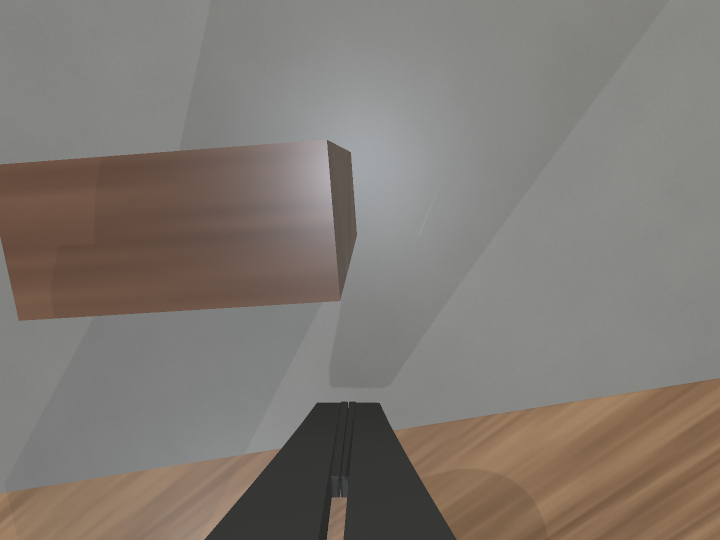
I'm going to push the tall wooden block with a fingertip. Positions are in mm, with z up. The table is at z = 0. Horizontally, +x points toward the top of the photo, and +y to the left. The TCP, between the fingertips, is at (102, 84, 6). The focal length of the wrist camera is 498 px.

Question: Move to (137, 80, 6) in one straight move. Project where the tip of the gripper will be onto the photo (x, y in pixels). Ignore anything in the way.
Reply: (359, 293)

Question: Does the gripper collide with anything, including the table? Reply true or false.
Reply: false
